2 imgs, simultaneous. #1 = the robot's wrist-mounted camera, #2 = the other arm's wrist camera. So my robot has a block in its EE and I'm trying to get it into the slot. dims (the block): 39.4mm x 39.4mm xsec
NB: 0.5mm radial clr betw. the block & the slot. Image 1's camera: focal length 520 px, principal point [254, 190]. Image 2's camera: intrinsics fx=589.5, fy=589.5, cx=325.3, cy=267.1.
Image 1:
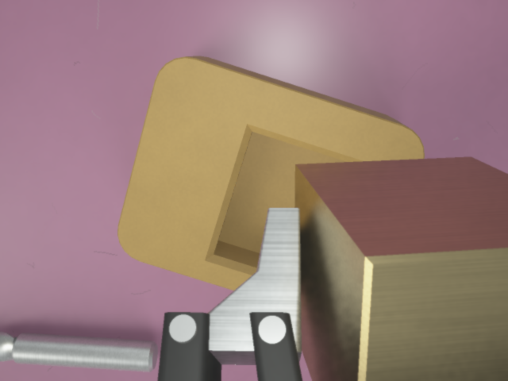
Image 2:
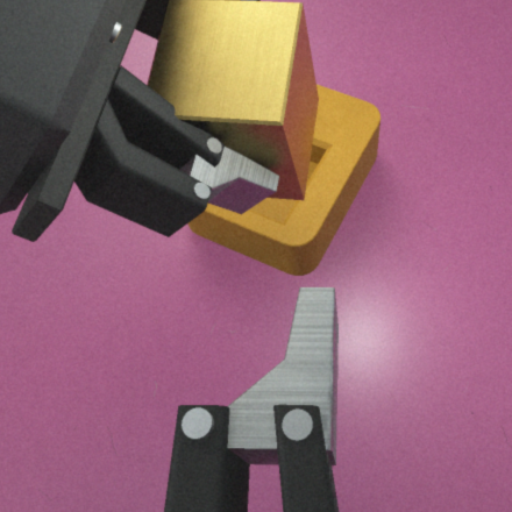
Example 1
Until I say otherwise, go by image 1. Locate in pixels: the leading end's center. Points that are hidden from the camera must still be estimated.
[378, 242]

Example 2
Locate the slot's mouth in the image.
[296, 217]

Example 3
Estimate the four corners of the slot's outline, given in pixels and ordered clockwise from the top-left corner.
[251, 132], [384, 175], [337, 295], [212, 256]

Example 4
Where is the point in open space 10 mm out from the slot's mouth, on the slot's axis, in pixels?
[296, 228]

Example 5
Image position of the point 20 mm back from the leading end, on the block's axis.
[413, 283]

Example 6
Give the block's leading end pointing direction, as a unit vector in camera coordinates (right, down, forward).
[-0.12, -0.30, 0.95]

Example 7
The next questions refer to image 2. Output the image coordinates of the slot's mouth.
[262, 165]

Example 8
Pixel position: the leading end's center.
[256, 146]

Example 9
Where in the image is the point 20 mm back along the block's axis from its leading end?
[244, 114]

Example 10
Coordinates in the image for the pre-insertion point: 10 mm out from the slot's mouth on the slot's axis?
[259, 150]

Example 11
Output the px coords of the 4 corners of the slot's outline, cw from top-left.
[243, 115], [326, 146], [282, 220], [195, 184]

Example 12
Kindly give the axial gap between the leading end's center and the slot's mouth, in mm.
35 mm

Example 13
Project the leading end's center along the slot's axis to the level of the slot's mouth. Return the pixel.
[266, 202]

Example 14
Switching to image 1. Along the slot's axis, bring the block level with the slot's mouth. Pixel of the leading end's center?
[357, 200]

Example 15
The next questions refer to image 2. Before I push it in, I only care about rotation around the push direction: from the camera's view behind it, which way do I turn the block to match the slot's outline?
Clockwise

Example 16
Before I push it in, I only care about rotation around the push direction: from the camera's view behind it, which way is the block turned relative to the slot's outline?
Counterclockwise

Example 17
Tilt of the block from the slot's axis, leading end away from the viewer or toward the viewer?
Away

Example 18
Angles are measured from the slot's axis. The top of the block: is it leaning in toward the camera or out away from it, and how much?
In toward the camera, 8 degrees

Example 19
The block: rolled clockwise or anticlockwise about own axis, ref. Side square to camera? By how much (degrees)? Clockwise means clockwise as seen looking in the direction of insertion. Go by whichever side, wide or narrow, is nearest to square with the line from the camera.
Clockwise, 28°

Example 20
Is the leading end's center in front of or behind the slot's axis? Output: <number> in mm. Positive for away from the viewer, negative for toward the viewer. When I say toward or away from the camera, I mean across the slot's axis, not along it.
-19

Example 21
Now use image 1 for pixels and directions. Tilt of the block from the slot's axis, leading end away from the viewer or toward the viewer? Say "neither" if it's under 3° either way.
Toward
